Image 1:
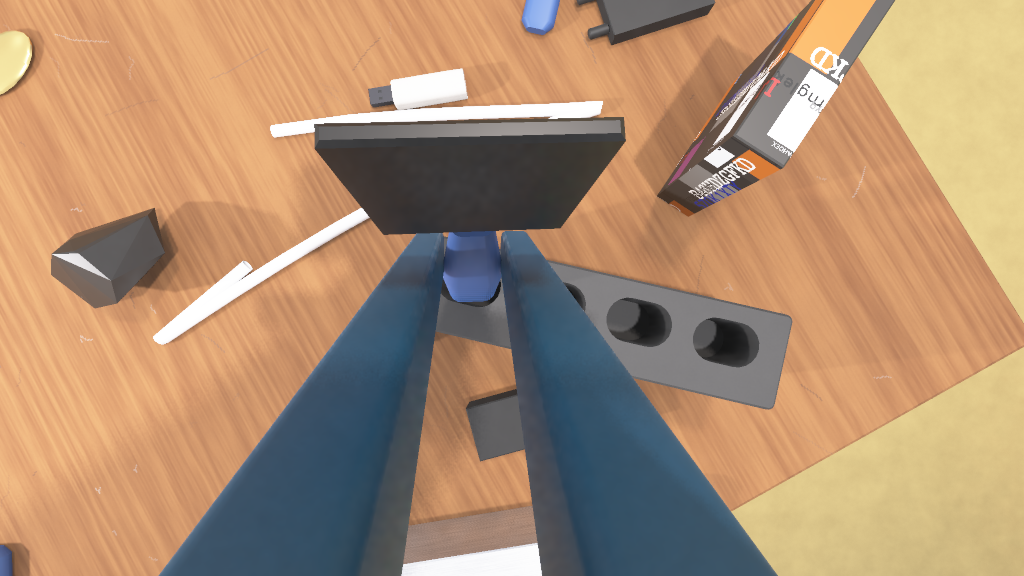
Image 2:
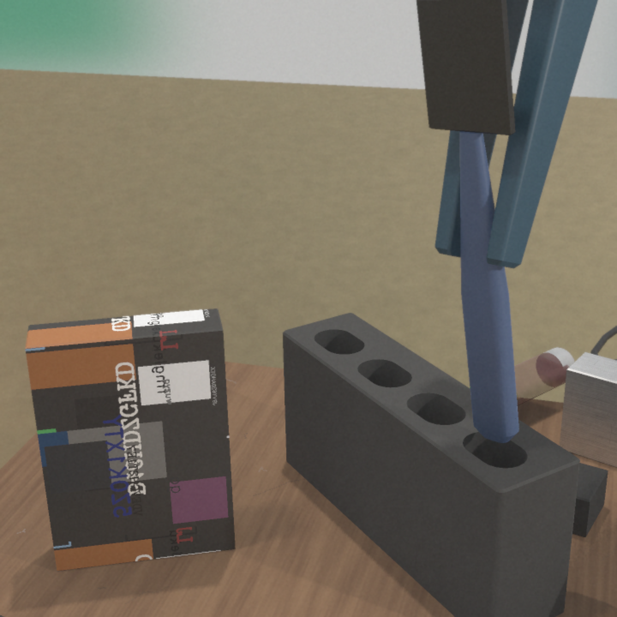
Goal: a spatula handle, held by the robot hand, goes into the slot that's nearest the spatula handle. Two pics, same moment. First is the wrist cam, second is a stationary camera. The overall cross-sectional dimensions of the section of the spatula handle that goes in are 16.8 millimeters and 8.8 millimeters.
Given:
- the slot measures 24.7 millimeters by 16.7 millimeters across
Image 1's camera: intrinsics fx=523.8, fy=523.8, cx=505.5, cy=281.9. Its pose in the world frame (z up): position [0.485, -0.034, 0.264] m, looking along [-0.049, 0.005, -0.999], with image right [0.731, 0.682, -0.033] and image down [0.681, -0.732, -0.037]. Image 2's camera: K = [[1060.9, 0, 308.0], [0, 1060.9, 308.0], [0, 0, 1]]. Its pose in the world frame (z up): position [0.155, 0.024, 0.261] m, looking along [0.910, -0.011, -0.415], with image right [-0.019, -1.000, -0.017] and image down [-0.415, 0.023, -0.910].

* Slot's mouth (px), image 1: [468, 282]
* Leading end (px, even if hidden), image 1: [472, 290]
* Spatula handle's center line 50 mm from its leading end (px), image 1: [472, 272]
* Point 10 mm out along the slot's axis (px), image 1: [466, 281]
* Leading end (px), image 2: [496, 437]
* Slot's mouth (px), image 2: [494, 449]
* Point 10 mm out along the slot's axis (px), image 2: [496, 424]
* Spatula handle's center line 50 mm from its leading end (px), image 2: [485, 305]
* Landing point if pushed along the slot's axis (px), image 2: [496, 444]
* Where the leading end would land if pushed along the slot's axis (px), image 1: [473, 291]
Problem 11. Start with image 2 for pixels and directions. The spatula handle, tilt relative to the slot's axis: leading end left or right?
Right
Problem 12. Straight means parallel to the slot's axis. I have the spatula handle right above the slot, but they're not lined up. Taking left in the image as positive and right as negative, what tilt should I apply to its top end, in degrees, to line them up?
-7°
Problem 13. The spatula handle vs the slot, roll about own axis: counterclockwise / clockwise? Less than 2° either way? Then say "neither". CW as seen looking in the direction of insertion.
Counterclockwise
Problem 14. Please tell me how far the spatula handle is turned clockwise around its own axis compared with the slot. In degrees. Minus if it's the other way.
-16
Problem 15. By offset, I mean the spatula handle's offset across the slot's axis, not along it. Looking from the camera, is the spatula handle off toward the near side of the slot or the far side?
Far side
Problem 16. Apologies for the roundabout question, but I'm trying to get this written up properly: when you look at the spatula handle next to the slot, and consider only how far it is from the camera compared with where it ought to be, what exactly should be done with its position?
Move it closer to the camera
